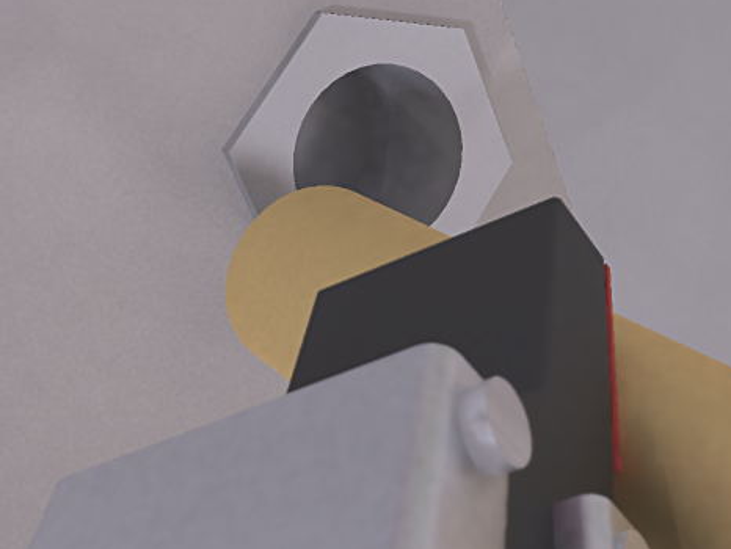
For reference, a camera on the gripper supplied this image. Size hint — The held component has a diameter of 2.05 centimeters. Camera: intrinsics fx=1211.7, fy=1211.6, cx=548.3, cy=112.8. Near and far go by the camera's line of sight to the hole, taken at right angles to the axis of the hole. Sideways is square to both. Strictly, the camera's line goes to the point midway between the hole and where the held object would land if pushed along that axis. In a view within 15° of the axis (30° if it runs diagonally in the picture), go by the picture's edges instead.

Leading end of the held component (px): (313, 276)
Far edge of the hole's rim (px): (454, 190)
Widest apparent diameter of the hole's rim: 189 px
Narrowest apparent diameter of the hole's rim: 166 px
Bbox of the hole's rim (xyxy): [293, 63, 462, 250]
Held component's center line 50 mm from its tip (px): (614, 458)
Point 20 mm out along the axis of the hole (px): (467, 184)
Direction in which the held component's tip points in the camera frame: [-0.62, -0.18, 0.77]
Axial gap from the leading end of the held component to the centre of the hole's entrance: 11.3 mm
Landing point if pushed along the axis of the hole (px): (272, 255)
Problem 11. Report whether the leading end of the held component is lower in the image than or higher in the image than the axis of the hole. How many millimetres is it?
Lower, 15.6 mm
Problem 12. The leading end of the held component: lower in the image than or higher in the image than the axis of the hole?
Lower
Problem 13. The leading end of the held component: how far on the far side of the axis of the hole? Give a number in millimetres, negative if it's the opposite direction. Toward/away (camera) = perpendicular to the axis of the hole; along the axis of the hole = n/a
-8.3
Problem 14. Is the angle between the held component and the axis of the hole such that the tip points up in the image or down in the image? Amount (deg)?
Up, 2°
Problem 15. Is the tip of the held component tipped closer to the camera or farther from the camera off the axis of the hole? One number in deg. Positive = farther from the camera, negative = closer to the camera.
-4
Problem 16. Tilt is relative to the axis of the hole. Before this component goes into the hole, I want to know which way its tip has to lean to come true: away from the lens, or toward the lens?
Away from the lens
